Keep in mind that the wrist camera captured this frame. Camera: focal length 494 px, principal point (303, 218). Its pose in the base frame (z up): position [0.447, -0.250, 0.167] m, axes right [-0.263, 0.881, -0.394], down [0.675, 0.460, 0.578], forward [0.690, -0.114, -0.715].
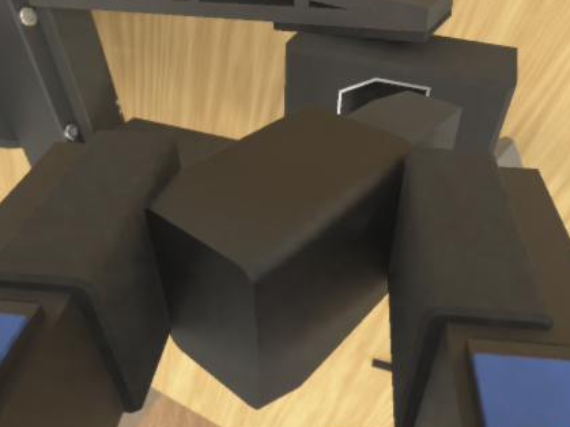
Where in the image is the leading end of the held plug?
(406, 158)

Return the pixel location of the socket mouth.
(375, 138)

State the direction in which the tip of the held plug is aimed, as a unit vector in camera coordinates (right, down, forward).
[0.63, -0.47, 0.62]

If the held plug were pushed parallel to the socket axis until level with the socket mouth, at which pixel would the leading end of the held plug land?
(418, 123)

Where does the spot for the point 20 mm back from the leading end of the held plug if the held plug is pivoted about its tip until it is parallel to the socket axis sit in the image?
(381, 231)

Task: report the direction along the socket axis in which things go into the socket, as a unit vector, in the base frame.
[0.02, -0.07, -1.00]

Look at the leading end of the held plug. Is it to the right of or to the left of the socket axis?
right

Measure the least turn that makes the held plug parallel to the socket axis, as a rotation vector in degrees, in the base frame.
[-20, -4, 0]

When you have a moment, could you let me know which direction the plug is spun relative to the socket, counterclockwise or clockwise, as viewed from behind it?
Counterclockwise

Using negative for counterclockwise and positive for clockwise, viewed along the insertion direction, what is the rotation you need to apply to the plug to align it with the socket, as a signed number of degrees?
+2°

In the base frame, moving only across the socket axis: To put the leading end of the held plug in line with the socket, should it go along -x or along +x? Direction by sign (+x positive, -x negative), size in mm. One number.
6.7

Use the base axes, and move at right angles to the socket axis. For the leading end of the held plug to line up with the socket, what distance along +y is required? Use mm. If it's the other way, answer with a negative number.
-6.0

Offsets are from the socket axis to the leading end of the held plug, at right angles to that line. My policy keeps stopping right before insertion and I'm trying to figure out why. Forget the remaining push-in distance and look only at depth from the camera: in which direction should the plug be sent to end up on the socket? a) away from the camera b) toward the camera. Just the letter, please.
a

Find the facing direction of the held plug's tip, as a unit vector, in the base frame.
[-0.06, 0.27, -0.96]
